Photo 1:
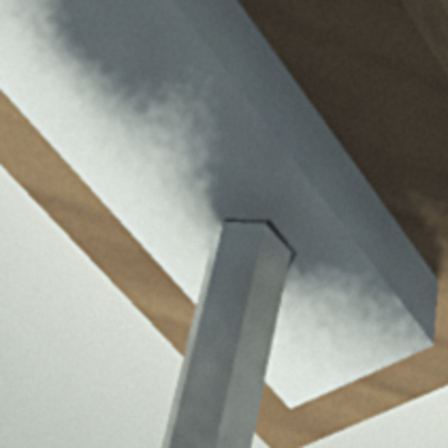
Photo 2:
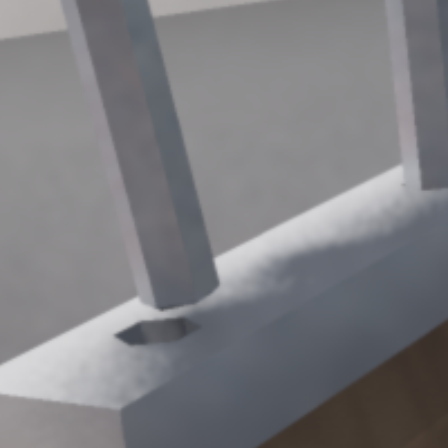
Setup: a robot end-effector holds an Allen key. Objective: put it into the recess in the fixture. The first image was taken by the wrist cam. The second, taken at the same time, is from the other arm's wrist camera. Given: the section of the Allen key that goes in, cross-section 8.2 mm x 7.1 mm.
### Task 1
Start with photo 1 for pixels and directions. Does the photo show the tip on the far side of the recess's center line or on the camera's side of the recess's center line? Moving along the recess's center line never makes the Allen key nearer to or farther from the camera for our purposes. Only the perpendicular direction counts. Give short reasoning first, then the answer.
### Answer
Photo 1: tip at (251, 247), recess at (253, 252)
Photo 2: tip at (181, 297), recess at (157, 331)
Let g be the gap along the axis, d the offset away from photo 1's camera, and s the offset to the right in photo 1
s ≈ -0.3 mm
In photo 1 it looks -0.4 mm out along the axis: 0.61 g + 0.79 d = -0.4
In photo 2 it looks 2.9 mm out along the axis: 0.95 g - 0.02 d - 0.3 s = 2.9
Solving: g = 2.9 mm, d = -2.7 mm
Answer: Camera's side
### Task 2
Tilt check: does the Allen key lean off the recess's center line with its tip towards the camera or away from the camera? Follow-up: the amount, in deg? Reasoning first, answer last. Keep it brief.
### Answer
Tip at (251, 247)
20 mm back along its center line: (217, 398)
If it were straight, that would be at (223, 382)
The difference has a component of 18.5 px away from the camera
At about 8.02 px/mm, that's 18.5 / 8.02 = 2.3 mm
Its back end leans asin(2.3 / 20) = 7° that way, so its tip points towards the camera
Answer: Towards, 7°
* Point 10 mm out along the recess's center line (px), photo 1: (240, 315)
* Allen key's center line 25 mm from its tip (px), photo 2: (117, 53)
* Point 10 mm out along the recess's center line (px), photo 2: (144, 233)
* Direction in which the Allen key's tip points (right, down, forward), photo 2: [0.24, 0.95, 0.22]
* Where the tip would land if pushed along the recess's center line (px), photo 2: (185, 325)
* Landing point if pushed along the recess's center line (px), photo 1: (255, 229)
